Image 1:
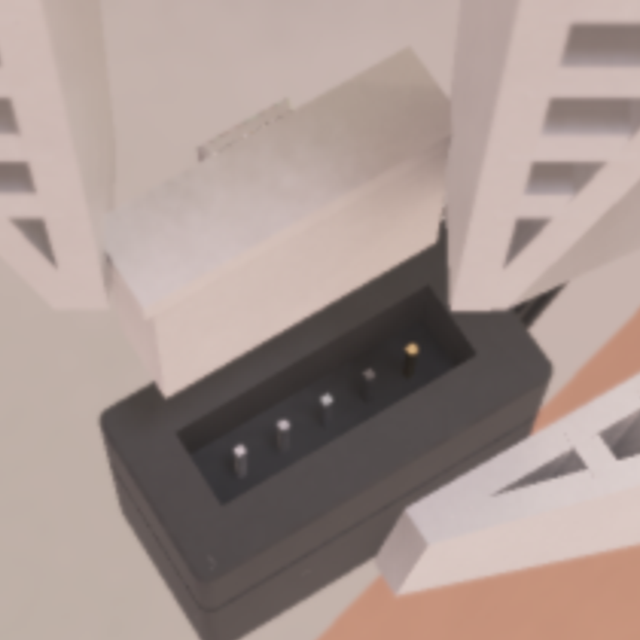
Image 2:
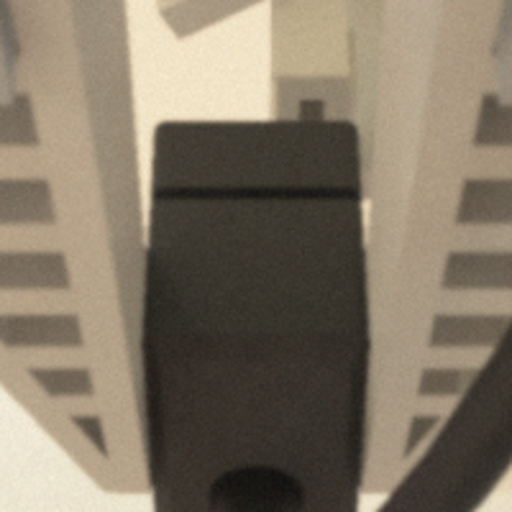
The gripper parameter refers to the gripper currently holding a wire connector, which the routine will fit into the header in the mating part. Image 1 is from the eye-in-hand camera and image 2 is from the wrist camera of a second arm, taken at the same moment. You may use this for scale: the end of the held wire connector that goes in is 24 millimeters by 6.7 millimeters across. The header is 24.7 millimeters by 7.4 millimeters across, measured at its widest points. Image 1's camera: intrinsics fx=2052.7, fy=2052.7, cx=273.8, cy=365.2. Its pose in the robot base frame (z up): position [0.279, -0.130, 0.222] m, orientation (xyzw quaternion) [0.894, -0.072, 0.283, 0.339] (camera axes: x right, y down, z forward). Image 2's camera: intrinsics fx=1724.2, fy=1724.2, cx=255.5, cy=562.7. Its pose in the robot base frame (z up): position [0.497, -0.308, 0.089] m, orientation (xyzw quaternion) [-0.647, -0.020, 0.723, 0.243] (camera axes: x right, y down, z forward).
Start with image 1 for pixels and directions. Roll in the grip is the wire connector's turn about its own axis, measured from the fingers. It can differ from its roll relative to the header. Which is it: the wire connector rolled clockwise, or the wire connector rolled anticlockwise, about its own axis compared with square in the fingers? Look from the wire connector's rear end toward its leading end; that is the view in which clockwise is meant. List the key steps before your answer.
Across its leading end, its midline runs from (143, 363) to (411, 209)
Square in the fingers, that would run from (121, 285) to (437, 285)
So it's rolled about 32° anticlockwise
So: Anticlockwise

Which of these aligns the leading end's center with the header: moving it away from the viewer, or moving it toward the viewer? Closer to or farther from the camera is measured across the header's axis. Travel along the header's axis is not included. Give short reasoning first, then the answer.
Image 1: leading end at (279, 285), header at (327, 393)
Image 2: leading end at (309, 181), header at (256, 271)
Let g be the gap along the axis, d the offset away from image 1's camera, and s the offset to the right in image 1
s ≈ -4.1 mm
In image 1 it looks 7.9 mm out along the axis: 0.34 g + 0.94 d + 0.03 s = 7.9
In image 2 it looks 8.6 mm out along the axis: 0.68 g + 0.41 d + 0.61 s = 8.6
Solving: g = 14.3 mm, d = 3.4 mm
So: Toward

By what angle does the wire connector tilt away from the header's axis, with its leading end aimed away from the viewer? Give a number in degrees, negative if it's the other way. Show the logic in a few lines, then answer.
Leading end at (279, 285)
10 mm back along its center line: (279, 231)
If it were straight, that would be at (279, 231)
The difference has a component of 0.2 px away from the viewer
At about 12.81 px/mm, that's 0.2 / 12.81 = 0.0 mm
Its rear end leans asin(0.0 / 10) = 0° that way
So: 0
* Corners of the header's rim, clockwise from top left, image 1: (174, 432), (428, 284), (477, 354), (221, 506)
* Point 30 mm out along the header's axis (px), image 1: (337, 244)
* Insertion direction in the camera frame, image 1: [0.00, 0.35, 0.94]
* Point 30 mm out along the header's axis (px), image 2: (256, 66)
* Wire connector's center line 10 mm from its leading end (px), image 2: (307, 114)
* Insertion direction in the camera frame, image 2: [0.00, 0.79, -0.61]
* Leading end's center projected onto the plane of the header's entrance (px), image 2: (312, 283)
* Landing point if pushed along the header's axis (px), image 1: (279, 352)
